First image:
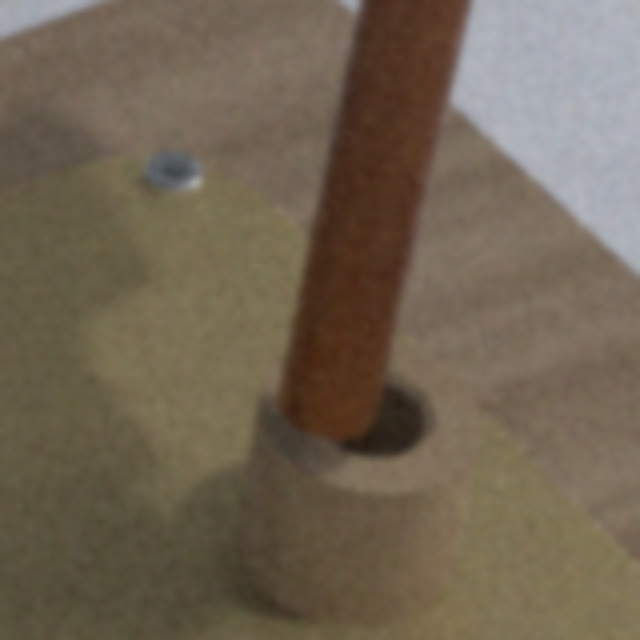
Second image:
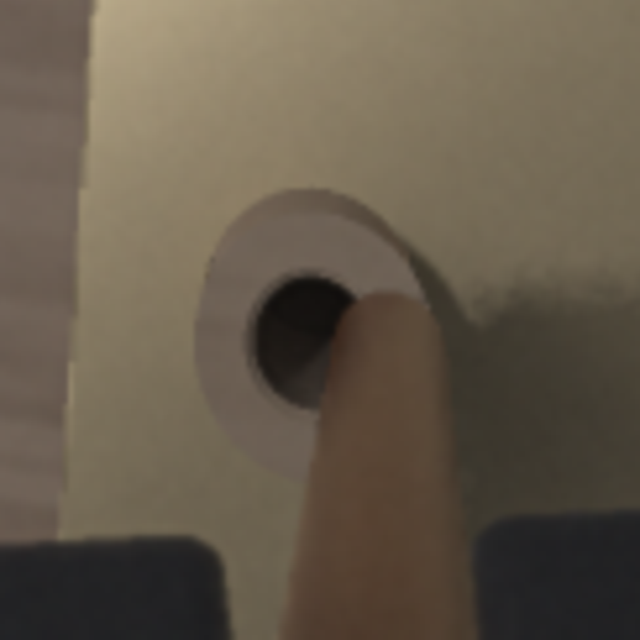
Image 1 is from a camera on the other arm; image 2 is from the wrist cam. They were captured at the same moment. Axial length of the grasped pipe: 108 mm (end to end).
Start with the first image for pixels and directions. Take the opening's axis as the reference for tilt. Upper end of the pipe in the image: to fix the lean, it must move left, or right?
left

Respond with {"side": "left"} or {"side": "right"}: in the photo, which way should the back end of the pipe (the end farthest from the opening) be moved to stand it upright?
{"side": "left"}

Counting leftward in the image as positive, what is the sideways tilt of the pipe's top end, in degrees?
-2.4°

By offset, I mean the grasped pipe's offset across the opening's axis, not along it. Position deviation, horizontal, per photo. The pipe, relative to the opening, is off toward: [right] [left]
Left

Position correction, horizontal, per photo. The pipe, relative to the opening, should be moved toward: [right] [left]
Right

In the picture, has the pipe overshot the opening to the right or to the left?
It has overshot to the left.

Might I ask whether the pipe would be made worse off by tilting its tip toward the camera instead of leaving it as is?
Yes

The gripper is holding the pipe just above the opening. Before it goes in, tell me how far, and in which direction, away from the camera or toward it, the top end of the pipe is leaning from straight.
2.5 degrees, away from the camera

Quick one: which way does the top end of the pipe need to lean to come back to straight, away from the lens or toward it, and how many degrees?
Toward the lens, 2.5°

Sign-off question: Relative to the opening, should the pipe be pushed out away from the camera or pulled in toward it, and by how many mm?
Out away from the camera, 3.5 mm
